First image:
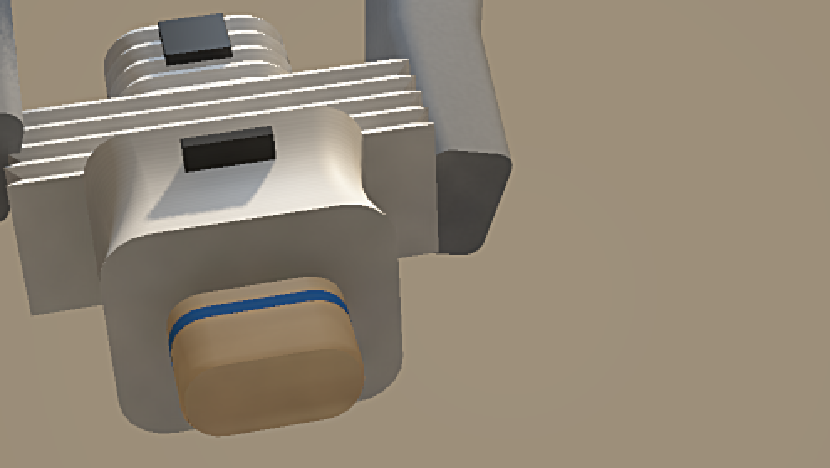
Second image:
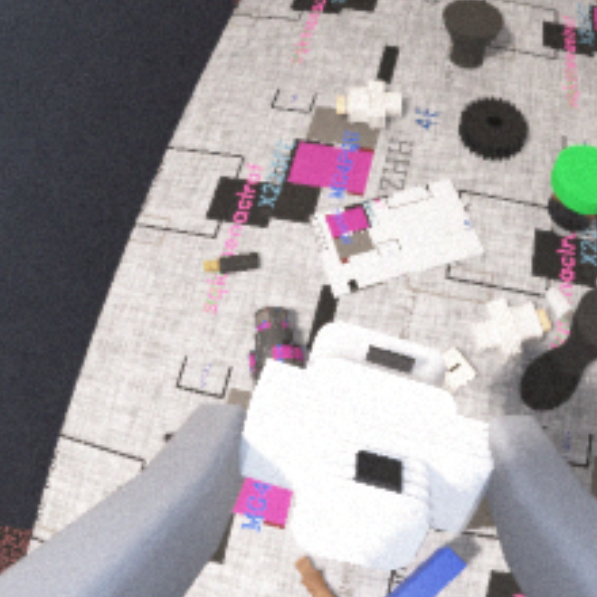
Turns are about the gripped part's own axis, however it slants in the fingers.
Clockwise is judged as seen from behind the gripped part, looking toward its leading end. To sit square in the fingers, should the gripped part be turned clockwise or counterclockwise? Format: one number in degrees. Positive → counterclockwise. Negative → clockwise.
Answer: +16
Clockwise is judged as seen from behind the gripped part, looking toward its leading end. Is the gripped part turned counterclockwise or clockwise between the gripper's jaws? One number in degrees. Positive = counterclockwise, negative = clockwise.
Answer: -16
